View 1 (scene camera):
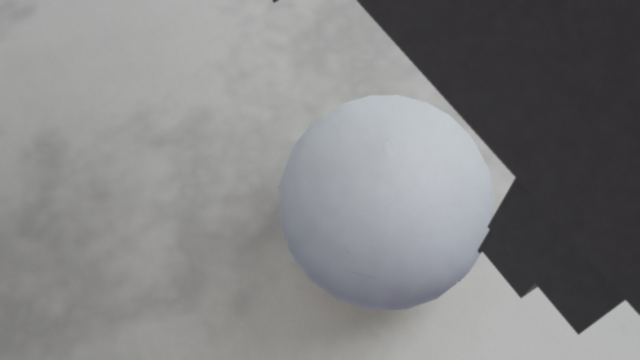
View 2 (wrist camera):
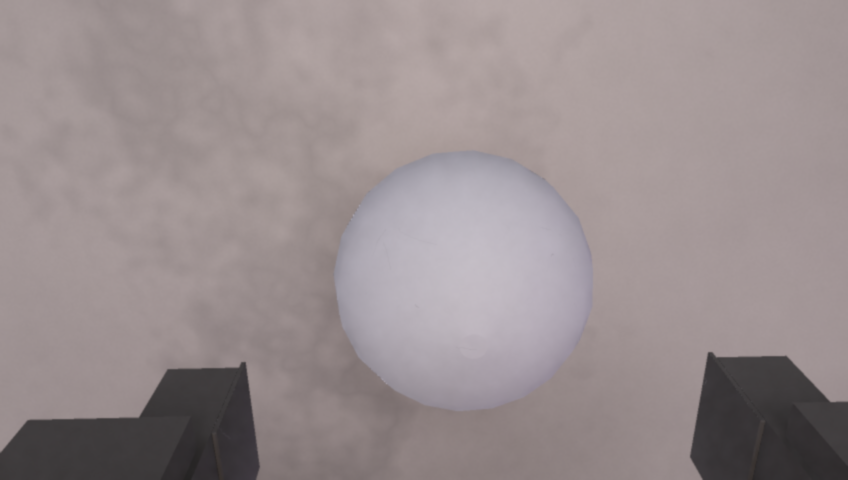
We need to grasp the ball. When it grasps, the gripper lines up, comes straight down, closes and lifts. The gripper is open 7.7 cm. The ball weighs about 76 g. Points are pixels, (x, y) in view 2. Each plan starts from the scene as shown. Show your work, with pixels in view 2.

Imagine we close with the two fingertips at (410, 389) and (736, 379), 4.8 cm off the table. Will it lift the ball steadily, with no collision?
Way in: a finger hits the ball at (407, 373).
Answer: No.

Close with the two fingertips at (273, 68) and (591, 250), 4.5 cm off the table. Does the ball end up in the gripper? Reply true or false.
Way in: a finger hits the ball at (571, 304).
Answer: false
